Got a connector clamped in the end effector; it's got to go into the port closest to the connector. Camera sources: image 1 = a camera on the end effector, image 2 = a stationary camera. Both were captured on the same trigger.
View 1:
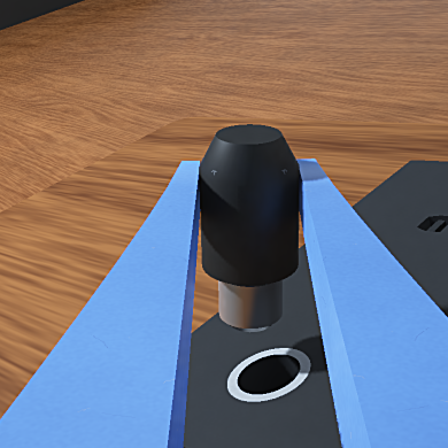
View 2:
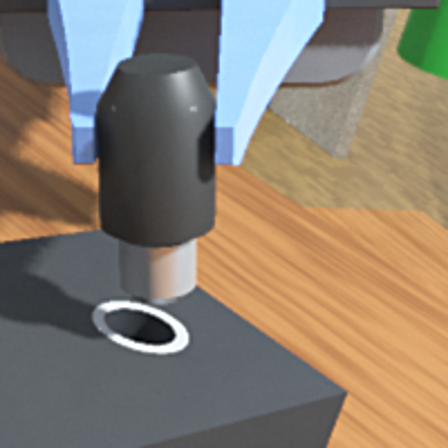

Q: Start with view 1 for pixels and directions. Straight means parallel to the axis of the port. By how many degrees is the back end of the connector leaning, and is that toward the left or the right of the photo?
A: 15°, toward the right.
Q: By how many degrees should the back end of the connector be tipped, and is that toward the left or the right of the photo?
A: 15°, toward the left.
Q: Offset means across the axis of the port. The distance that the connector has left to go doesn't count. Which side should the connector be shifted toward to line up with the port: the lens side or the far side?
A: the lens side
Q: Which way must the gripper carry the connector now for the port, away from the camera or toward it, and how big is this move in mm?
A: Toward the camera, 5.9 mm.
